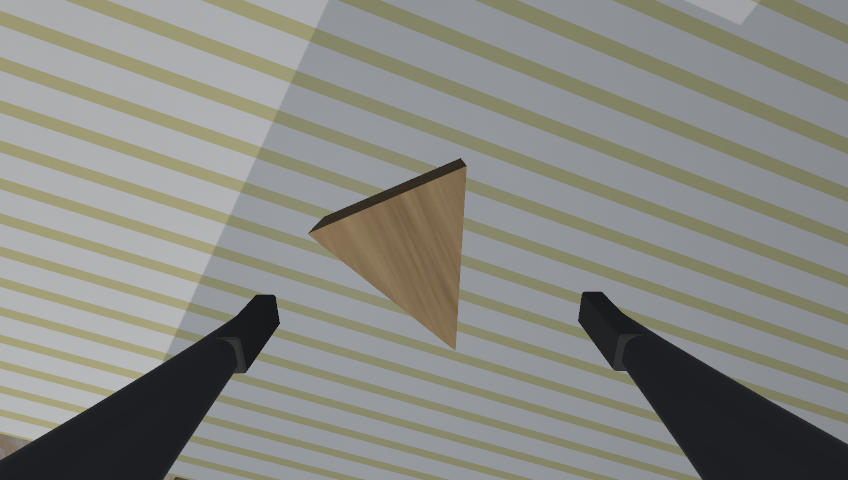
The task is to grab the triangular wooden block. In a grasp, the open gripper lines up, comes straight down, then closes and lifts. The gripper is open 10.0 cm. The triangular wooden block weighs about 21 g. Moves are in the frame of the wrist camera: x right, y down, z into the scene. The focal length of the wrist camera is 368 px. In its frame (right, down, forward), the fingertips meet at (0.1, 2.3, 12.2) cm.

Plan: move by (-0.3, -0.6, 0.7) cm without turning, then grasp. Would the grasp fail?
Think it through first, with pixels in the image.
Open fingertips: (276, 288) and (561, 286)
Their height above the table: 1.7 cm
Way in: clear.
The fingers overlap it by 0.3 cm from their tips.
Width at the pads: 3.1 cm
Once gripped, the pads press on it about 25° from head-on.
Weight: about 21 g
Center of mass: (411, 245), 1.3 cm horizontally from the middle of where it's gripped
The pads can hold that.
Answer: No.

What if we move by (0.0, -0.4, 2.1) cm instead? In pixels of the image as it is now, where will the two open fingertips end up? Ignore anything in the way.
(299, 289) and (556, 287)
